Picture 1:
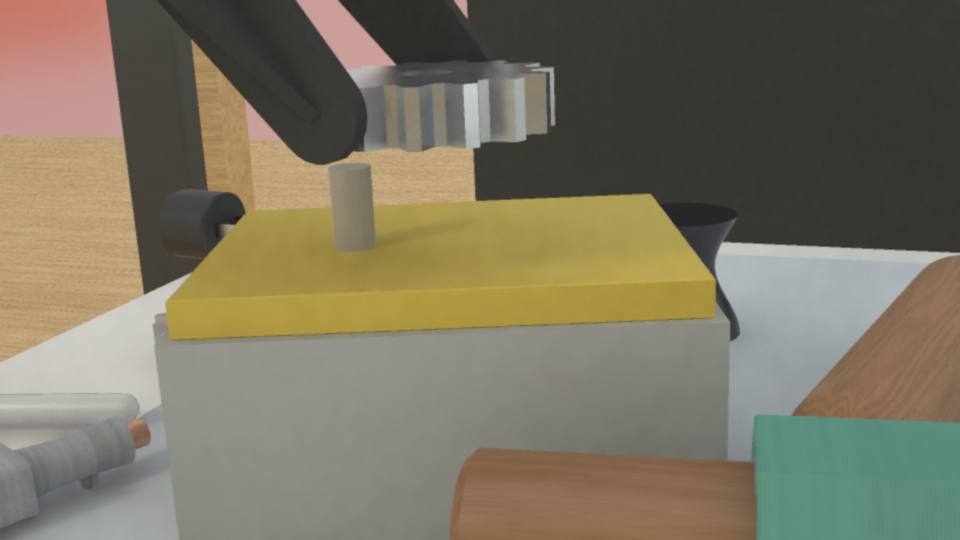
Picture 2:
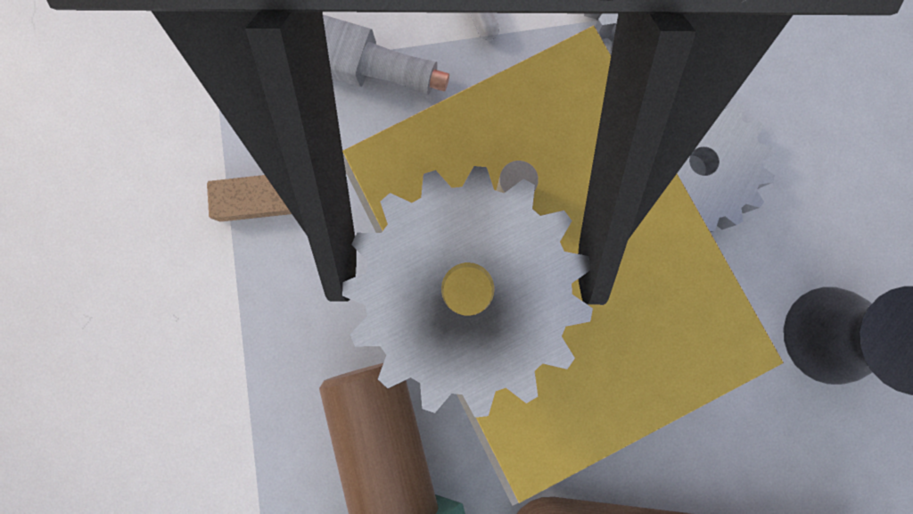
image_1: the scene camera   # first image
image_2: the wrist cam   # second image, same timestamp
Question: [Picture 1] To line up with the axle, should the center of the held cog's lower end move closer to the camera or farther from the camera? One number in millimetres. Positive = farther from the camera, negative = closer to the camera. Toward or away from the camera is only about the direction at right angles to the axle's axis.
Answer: 26

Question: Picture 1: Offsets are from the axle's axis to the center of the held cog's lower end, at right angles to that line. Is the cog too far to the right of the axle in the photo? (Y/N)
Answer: Y

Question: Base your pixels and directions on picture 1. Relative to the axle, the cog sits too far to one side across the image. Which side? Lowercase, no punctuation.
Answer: right

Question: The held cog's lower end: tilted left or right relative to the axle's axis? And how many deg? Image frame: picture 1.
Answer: 0°
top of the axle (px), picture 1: [349, 166]
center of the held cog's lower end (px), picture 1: [427, 130]
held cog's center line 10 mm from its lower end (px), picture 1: [425, 80]
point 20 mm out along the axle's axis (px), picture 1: [342, 77]
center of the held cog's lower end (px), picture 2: [467, 291]
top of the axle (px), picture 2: [518, 179]
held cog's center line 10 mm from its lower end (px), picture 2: [467, 289]
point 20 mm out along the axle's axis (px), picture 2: [527, 157]
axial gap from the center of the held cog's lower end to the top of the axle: 11 mm
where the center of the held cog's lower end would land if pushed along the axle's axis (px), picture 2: [467, 292]
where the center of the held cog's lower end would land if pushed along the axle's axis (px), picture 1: [430, 184]
